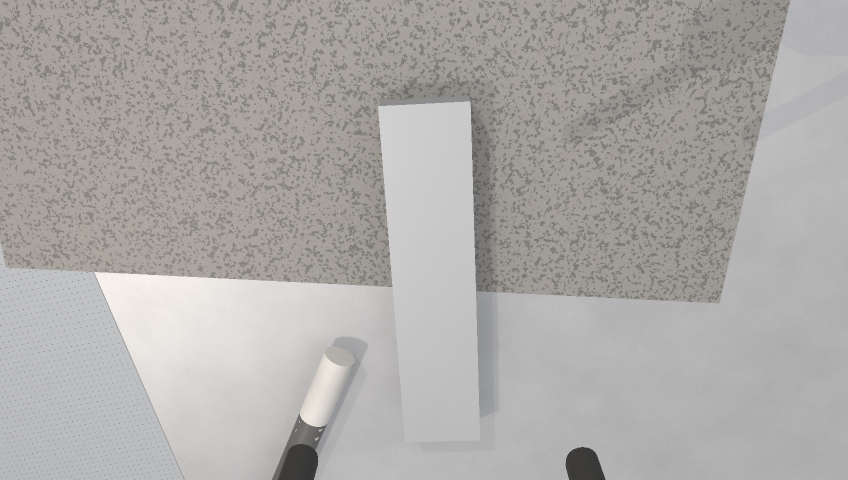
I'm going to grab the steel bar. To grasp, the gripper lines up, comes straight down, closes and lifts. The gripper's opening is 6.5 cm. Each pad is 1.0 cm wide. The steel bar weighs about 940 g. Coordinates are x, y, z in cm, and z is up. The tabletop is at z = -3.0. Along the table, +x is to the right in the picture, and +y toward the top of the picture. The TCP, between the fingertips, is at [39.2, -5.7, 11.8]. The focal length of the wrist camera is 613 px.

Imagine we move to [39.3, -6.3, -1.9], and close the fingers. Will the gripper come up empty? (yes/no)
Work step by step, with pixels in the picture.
Open fingertips: [375, 271] and [511, 271]
Their height above the table: 1.1 cm
Way in: clear.
The fingers overlap it by 0.7 cm from their tips.
Width at the pads: 3.8 cm
Once gripped, the pads press on it head-on.
Weight: about 940 g
Center of mass: [434, 282], 0.7 cm horizontally from the middle of where it's gripped
The pads can hold that.
Answer: no
